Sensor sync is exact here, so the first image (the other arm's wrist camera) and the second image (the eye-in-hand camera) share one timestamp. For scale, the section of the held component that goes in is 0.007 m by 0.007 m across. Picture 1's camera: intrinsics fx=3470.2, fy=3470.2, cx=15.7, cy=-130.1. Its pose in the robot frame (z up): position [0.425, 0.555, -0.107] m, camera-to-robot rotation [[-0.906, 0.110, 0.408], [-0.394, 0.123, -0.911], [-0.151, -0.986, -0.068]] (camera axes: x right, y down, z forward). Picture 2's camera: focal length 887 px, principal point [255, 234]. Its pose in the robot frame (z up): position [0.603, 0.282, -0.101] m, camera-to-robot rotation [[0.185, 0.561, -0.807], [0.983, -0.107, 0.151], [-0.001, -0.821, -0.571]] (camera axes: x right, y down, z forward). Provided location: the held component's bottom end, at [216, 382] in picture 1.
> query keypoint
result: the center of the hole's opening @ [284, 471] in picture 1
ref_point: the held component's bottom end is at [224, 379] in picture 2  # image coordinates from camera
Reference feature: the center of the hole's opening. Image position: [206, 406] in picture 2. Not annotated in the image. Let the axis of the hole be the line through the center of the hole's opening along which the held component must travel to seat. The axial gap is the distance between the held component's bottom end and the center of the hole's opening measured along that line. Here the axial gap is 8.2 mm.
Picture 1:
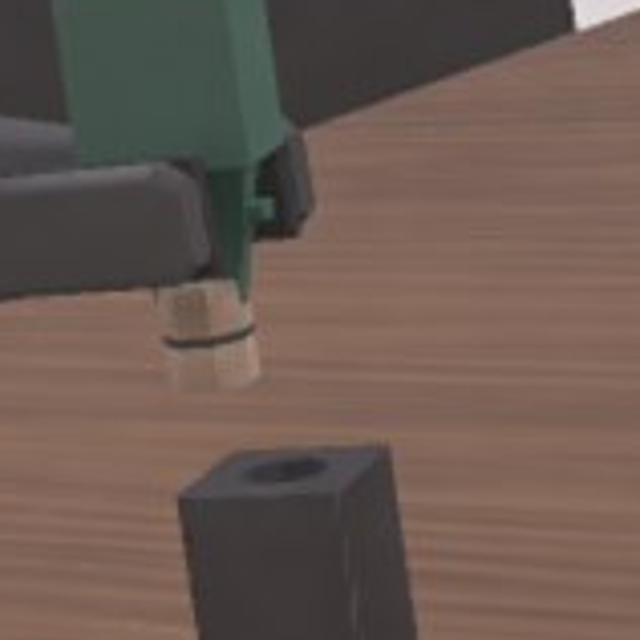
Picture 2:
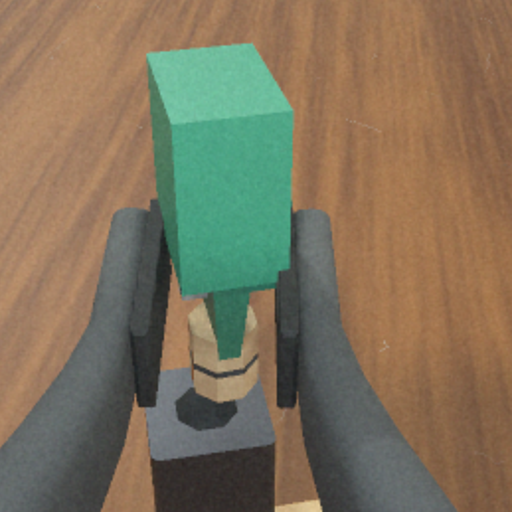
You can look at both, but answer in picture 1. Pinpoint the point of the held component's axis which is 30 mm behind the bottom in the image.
[162, 25]
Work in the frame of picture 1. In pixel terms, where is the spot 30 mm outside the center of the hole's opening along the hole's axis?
[231, 115]
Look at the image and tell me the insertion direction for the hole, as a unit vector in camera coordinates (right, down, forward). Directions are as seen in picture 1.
[0.15, 0.99, 0.07]
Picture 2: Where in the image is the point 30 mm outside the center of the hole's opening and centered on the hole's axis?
[196, 196]
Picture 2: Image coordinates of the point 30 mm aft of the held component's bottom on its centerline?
[217, 143]
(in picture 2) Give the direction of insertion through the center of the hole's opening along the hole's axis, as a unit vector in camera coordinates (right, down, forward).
[0.00, 0.82, 0.57]
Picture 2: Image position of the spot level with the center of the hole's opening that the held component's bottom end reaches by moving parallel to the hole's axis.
[225, 430]
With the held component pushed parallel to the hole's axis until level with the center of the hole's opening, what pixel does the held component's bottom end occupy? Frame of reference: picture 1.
[230, 478]
